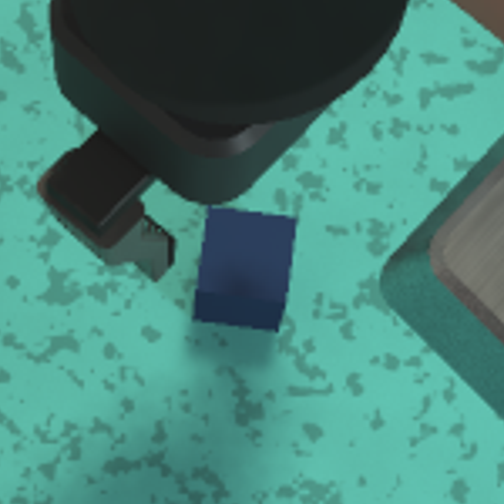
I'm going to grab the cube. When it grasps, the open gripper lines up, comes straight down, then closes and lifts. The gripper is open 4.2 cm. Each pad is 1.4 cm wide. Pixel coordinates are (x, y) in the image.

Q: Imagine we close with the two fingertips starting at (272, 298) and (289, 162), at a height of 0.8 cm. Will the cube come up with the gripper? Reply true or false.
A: false
